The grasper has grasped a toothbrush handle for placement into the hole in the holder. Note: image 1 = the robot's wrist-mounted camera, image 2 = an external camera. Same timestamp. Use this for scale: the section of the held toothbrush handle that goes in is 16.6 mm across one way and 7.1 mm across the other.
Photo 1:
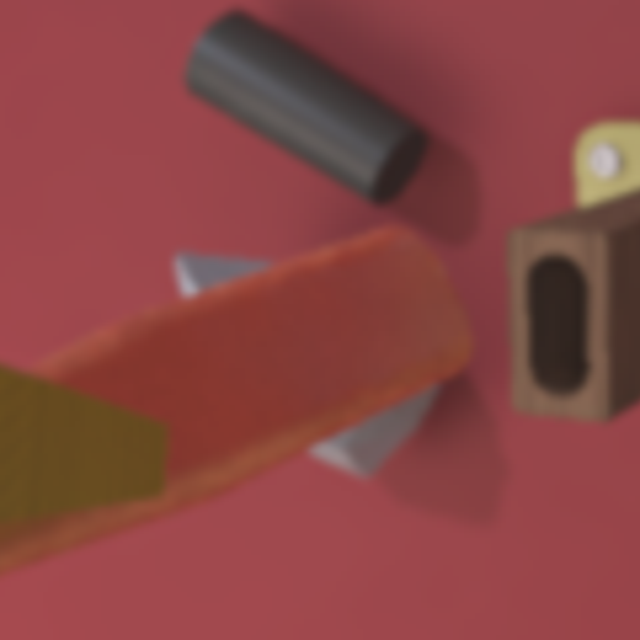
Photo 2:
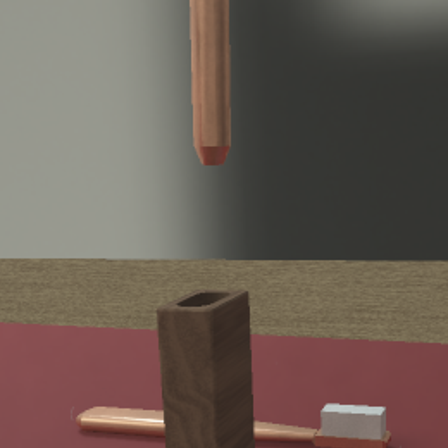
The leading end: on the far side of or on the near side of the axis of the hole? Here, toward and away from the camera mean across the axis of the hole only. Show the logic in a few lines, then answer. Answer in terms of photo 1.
Photo 1: leading end at (436,293), hole at (558,326)
Photo 2: leading end at (212,163), hole at (203,299)
Let g be the gap along the axis, d the offset away from photo 1's camera, and s the offset downward in photo 1
s ≈ -8.5 mm
In photo 1 it looks 10.1 mm out along the axis: 0.47 g + 0.88 d + 0.04 s = 10.1
In photo 2 it looks 29.5 mm out along the axis: 0.98 g - 0.18 s = 29.5
Solving: g = 28.5 mm, d = -3.4 mm
So: Near side
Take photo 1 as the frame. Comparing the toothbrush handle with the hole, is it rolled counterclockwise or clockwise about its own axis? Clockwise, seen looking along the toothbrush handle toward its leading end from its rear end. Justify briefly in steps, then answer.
Across its leading end, its midline runs from (413,251) to (459,335)
Matched to the hole, that would run from (433,246) to (438,339)
So it's rolled about 29° counterclockwise
So: Counterclockwise
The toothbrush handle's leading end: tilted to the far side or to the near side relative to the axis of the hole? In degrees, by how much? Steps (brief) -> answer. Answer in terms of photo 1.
Leading end at (436,293)
30 mm back along its center line: (282,359)
If it were straight, that would be at (272,354)
The difference has a component of 7.7 px to the near side
At about 8.86 px/mm, that's 7.7 / 8.86 = 0.9 mm
Its rear end leans asin(0.9 / 30) = 2° that way, so its leading end points to the far side
So: Far side, 2 degrees
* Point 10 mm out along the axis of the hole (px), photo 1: (520,343)
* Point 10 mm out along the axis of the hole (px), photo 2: (201,253)
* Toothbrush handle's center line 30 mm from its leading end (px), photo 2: (209,16)
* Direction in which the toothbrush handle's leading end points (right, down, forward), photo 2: [0.04, 0.95, 0.32]
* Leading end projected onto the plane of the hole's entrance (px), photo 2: (218,291)
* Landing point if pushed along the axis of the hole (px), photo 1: (554,250)
